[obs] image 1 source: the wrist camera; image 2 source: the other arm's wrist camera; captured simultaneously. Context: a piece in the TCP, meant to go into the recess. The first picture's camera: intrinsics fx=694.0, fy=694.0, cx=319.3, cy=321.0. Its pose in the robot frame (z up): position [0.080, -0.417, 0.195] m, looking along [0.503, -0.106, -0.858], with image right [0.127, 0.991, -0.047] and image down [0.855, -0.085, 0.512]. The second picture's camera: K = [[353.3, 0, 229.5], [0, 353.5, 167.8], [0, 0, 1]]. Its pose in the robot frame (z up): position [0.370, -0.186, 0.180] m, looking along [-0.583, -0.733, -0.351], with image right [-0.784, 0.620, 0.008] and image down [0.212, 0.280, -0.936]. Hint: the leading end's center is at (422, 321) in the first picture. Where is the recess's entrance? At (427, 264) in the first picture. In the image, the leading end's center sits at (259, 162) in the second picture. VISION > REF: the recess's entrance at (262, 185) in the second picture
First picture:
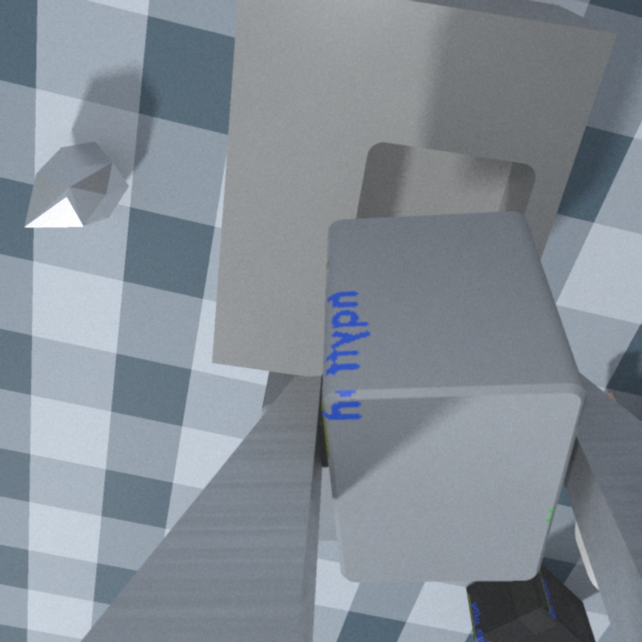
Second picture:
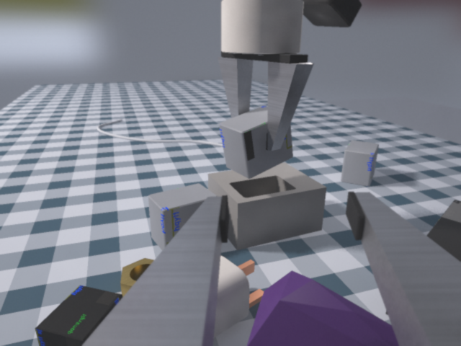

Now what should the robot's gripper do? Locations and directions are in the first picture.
Tilt the piece's back end 11° to the near side, pivoting on its leading end. Twist it 12° clockwise, as seen from its back end. Move the piece 3.2 mm right and 1.0 mm to the near side. Then slide it straight in.
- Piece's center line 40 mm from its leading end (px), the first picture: (442, 482)
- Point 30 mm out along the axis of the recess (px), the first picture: (440, 331)
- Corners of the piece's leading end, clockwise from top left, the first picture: (331, 221), (522, 212), (495, 400), (345, 405)
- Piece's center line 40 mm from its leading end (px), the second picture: (254, 121)
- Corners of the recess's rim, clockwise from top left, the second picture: (228, 182), (277, 175), (297, 188), (244, 198)
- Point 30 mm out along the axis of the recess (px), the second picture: (263, 155)
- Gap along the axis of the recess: 23.2 mm
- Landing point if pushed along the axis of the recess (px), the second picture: (258, 185)
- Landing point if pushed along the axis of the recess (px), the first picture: (415, 271)
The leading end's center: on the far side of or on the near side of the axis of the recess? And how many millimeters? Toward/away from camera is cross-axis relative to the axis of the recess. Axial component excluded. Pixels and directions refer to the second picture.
Far side, 1.3 mm
